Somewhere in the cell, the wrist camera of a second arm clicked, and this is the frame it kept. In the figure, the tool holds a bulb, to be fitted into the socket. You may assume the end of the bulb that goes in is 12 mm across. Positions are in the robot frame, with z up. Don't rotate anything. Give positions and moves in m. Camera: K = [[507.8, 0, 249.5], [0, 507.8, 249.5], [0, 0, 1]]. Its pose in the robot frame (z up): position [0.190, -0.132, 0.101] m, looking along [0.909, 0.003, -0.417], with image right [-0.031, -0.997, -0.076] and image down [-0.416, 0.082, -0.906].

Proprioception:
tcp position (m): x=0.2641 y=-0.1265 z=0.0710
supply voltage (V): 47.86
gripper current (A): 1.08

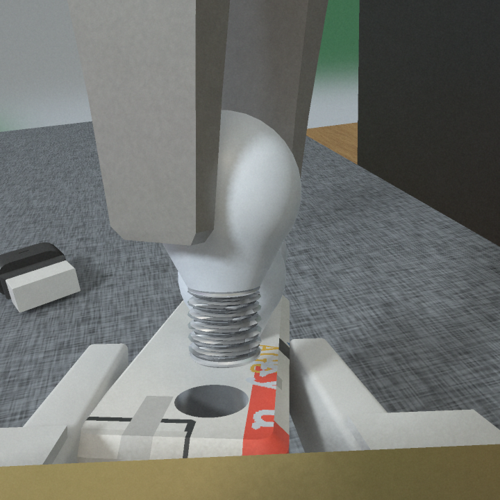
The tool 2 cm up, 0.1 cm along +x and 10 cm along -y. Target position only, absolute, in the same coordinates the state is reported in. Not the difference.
x=0.2651 y=-0.2265 z=0.0910
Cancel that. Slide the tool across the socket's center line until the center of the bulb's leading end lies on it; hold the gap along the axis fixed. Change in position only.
x=0.0012 y=0.0024 z=-0.0001
